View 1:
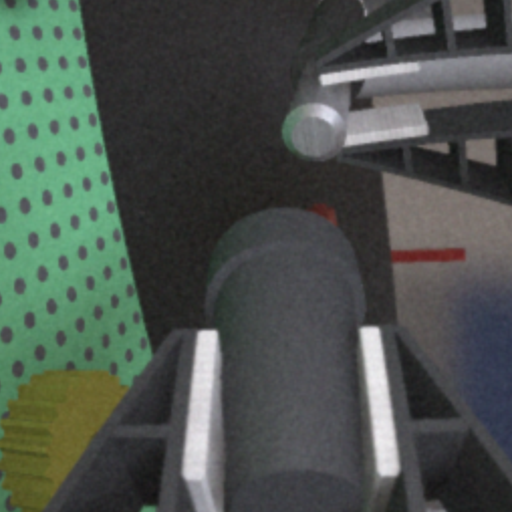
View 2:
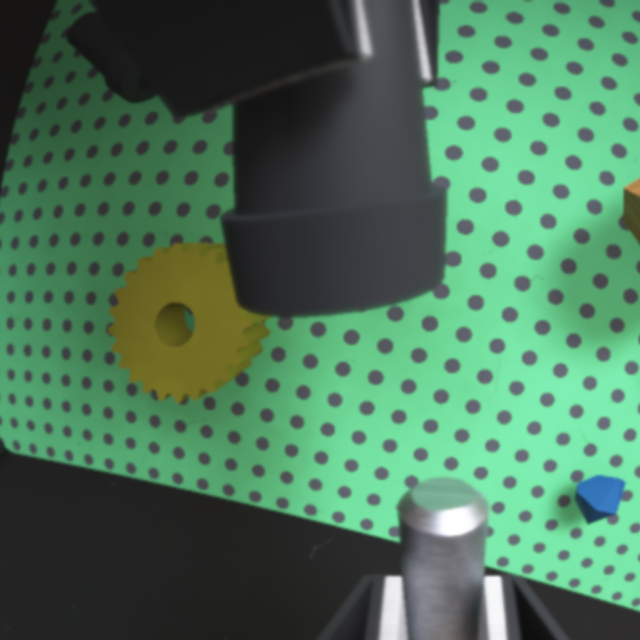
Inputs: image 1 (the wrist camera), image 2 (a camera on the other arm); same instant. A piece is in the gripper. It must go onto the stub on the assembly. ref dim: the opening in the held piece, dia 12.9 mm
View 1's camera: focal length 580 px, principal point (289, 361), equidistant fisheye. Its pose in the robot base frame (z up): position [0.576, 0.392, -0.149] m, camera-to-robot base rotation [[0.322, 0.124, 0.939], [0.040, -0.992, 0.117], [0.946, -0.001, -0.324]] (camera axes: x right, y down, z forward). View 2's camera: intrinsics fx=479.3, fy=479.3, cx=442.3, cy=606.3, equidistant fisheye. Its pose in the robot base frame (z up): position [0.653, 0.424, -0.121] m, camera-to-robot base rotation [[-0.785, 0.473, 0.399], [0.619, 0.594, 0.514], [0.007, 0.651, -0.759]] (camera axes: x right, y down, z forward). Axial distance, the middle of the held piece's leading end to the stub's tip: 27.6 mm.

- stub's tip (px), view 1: (313, 136)
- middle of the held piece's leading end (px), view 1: (283, 273)
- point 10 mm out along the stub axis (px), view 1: (309, 157)
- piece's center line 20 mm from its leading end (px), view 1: (287, 351)
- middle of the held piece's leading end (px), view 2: (339, 279)
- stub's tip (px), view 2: (443, 493)
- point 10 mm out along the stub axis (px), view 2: (443, 425)
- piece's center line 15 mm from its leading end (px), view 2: (330, 158)
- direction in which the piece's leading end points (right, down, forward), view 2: [-0.03, 0.54, 0.84]
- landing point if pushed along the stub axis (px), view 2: (359, 473)
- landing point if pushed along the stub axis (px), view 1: (300, 194)

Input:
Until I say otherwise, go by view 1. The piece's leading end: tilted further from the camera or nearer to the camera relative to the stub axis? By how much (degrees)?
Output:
5° further

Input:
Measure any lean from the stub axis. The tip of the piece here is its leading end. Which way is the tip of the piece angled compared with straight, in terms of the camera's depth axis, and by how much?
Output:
Away from the camera, 5°

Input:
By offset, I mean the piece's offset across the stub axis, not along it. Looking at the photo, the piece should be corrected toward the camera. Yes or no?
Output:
Yes

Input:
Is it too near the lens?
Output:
No

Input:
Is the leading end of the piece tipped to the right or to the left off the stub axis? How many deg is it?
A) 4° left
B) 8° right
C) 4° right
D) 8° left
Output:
D

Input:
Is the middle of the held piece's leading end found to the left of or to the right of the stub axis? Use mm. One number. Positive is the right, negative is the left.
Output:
0
